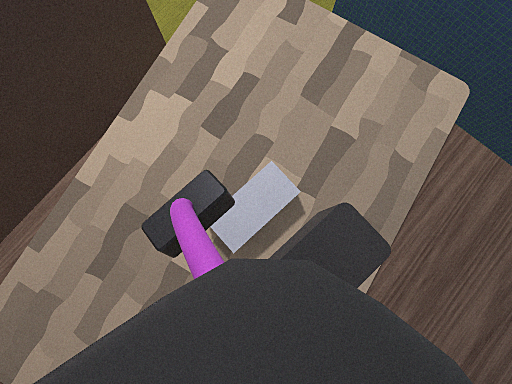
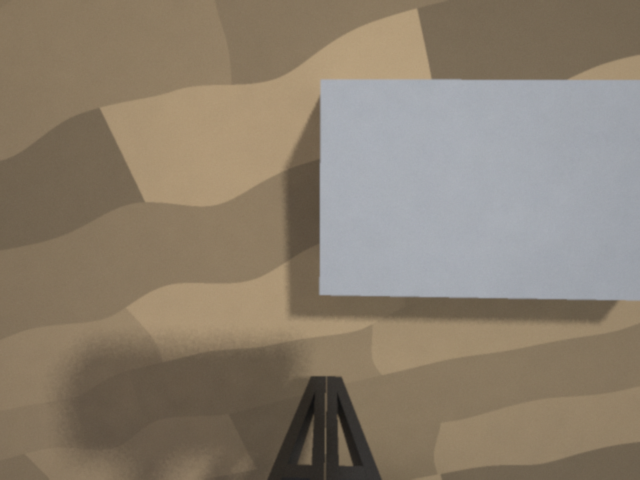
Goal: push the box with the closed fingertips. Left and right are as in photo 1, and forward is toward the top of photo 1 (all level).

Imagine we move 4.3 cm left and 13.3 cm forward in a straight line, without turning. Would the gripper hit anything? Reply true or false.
true
